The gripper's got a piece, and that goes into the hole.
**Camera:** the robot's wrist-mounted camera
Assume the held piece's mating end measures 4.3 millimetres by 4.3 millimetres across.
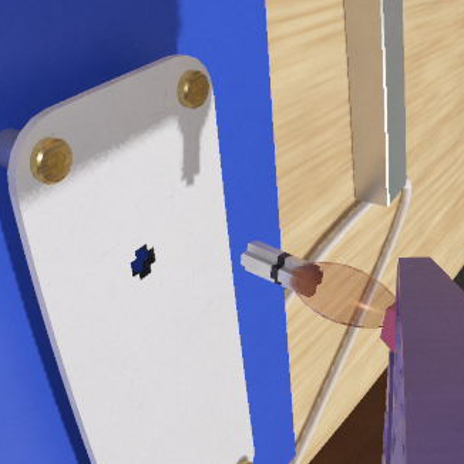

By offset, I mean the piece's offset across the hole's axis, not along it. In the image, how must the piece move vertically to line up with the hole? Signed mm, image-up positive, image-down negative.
-6 mm

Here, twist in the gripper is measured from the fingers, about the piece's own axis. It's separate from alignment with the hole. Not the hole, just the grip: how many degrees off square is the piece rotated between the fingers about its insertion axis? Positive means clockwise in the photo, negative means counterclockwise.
14°

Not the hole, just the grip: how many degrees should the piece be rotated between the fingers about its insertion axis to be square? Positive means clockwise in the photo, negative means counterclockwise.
-14°

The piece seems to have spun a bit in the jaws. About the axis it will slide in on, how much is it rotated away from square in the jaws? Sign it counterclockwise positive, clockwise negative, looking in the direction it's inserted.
-14°

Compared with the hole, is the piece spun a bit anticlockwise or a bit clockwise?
clockwise

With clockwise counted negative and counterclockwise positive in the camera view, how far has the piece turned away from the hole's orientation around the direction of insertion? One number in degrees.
-13°

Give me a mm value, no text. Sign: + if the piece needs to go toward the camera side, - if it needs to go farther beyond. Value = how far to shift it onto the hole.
8

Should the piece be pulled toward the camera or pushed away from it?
pulled

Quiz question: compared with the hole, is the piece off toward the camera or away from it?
Away from it

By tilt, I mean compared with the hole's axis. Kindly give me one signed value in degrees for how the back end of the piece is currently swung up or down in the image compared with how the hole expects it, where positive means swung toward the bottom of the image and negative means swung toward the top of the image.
+5°
